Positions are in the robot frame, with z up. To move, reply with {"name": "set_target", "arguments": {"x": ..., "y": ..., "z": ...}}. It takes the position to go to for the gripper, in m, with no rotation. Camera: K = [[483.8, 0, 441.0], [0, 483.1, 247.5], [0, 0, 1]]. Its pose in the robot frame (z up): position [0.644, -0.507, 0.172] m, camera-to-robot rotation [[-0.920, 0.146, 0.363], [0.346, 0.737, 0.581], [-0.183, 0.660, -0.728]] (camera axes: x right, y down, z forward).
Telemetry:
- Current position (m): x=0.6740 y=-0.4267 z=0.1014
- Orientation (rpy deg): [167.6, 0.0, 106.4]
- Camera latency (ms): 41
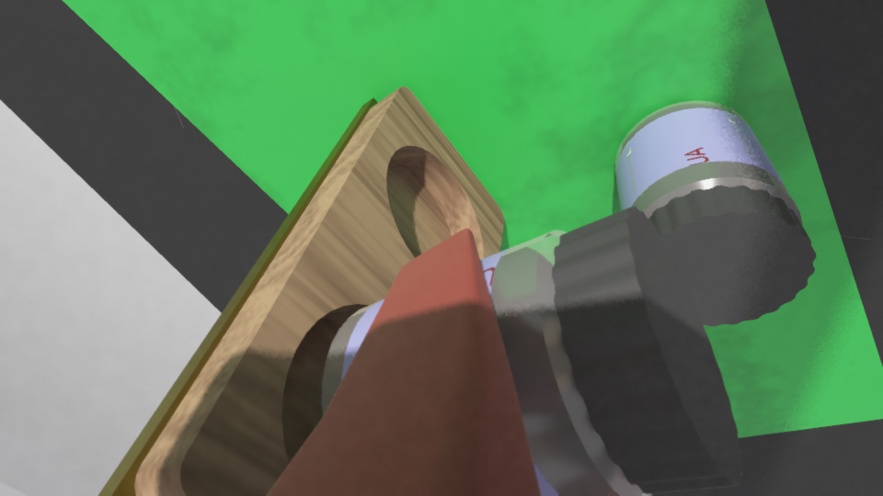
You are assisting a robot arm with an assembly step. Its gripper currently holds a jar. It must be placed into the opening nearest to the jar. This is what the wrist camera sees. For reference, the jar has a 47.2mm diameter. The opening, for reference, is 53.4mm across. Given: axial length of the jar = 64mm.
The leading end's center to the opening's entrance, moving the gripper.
{"name": "set_target", "arguments": {"x": 0.6787, "y": -0.4254, "z": 0.1030}}
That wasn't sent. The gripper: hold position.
{"name": "set_target", "arguments": {"x": 0.6740, "y": -0.4267, "z": 0.1014}}
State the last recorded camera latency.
41 ms
